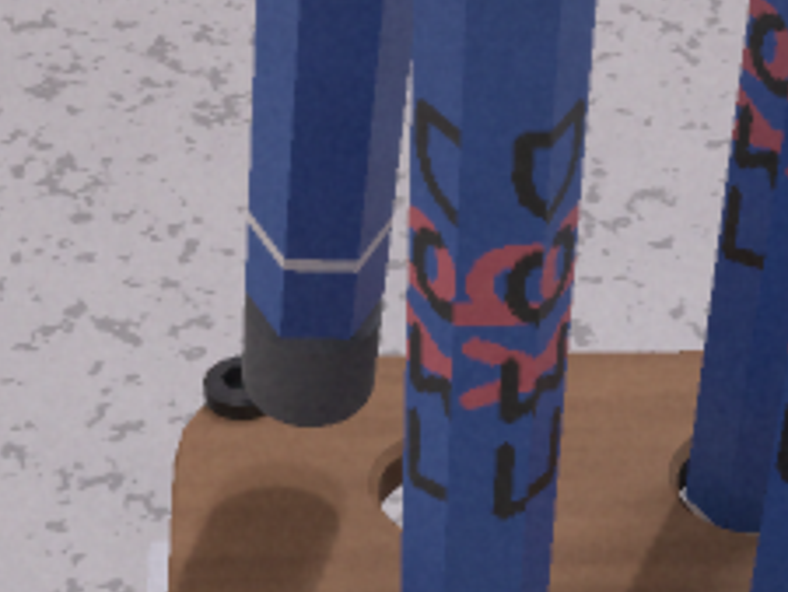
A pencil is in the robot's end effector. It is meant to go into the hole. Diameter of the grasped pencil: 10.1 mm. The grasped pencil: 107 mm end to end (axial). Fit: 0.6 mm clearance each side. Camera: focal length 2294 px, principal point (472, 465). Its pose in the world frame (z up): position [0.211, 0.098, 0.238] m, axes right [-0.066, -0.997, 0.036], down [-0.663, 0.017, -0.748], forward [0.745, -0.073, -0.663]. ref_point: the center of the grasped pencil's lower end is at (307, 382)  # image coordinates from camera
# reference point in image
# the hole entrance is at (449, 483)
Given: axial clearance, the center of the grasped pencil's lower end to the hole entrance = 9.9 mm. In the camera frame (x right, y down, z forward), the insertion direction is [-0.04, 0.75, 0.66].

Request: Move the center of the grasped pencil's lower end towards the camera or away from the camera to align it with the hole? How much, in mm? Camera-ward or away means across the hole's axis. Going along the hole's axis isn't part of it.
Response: Towards, 0.3 mm

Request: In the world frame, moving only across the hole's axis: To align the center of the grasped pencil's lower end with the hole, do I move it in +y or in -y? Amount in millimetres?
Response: -y, 11.1 mm

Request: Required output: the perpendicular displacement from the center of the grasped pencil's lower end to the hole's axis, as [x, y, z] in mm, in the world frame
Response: [-0.8, -11.1, 0.0]

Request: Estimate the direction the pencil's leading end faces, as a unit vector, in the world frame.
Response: [0.21, 0.06, -0.98]

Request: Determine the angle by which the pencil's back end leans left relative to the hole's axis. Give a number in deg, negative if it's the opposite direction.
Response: -4

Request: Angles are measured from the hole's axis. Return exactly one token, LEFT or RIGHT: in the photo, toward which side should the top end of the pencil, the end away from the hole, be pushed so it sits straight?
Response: LEFT

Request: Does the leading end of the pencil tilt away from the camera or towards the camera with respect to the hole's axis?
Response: Away

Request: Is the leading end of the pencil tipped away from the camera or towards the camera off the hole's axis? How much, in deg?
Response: Away, 12 degrees

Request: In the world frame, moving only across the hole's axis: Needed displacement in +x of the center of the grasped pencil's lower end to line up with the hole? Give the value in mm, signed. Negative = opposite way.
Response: -0.8

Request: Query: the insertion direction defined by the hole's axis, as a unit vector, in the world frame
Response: [0.00, 0.00, -1.00]

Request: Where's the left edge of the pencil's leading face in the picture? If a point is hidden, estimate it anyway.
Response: (254, 380)

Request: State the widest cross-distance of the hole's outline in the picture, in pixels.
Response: 143 px

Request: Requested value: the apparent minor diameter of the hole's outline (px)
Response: 95 px

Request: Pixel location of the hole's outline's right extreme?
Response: (520, 484)

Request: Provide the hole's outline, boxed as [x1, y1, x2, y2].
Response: [377, 437, 520, 532]

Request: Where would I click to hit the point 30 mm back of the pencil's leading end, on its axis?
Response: (329, 101)

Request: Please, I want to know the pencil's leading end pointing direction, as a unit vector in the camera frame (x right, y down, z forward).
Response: [-0.10, 0.59, 0.80]

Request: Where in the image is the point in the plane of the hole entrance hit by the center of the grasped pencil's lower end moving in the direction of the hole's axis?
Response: (309, 479)
